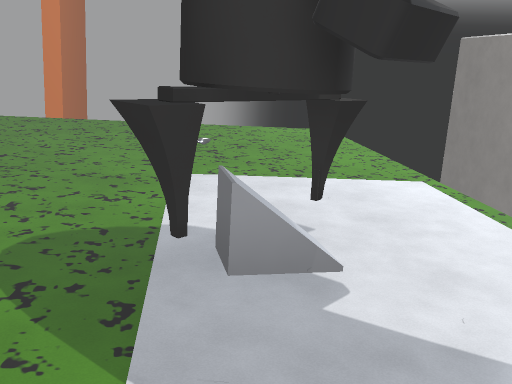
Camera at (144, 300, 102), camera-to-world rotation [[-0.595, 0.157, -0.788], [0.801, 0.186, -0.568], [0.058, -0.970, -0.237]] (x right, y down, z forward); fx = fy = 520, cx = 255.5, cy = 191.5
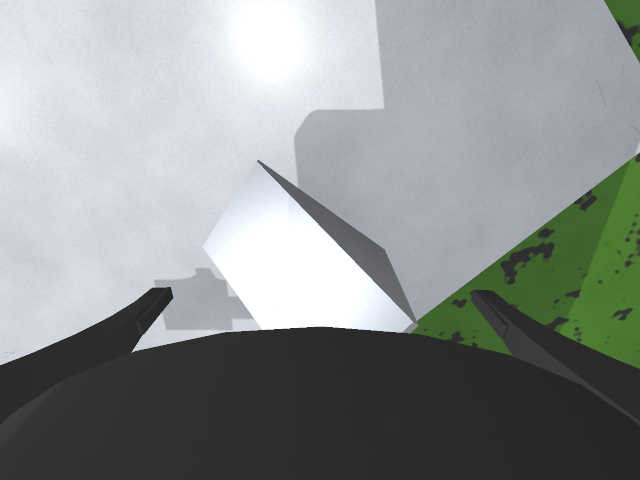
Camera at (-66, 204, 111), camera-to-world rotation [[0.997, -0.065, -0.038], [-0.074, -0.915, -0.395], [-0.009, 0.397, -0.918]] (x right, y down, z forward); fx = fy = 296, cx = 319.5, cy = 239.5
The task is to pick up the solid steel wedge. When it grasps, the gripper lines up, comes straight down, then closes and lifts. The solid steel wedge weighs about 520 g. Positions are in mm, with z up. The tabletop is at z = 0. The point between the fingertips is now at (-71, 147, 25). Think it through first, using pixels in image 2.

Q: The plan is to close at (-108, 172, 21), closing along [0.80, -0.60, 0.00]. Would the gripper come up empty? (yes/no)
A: Open fingertips: (40, 137) and (333, 299)
Their height above the table: 21 mm
Way in: a finger hits the solid steel wedge at (347, 355).
Answer: yes
